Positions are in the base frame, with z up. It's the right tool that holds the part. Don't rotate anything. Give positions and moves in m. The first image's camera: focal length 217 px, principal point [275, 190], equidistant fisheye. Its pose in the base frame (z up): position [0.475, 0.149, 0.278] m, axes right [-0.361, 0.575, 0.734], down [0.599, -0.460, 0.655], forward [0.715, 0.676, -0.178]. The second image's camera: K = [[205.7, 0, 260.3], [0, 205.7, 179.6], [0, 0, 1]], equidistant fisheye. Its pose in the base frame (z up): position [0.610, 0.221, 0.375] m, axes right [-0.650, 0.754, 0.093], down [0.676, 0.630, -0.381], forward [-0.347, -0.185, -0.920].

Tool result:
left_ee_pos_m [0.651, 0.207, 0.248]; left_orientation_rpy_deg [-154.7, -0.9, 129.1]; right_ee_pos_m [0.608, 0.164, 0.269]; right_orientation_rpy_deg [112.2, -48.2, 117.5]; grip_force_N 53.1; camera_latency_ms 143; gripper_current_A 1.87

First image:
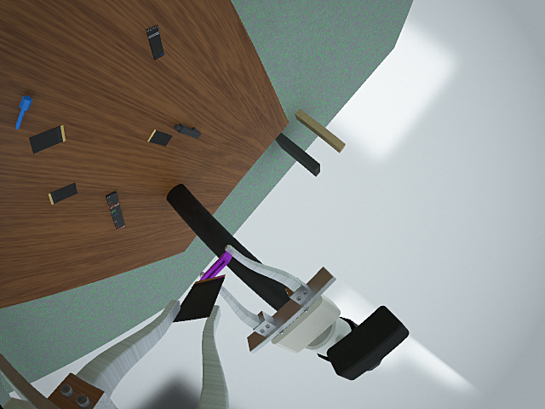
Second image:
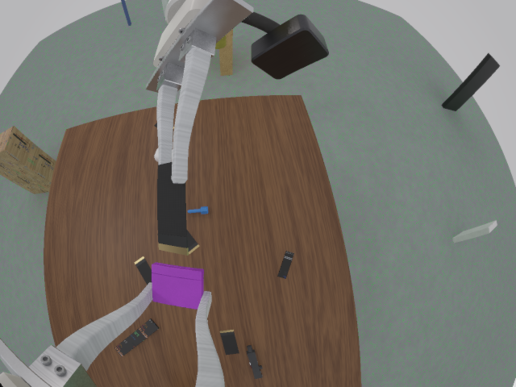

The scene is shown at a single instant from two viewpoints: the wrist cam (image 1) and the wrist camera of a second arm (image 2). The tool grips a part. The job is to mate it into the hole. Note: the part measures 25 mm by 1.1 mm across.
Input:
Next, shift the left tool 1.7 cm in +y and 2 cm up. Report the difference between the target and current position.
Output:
[0.000, 0.017, 0.020]
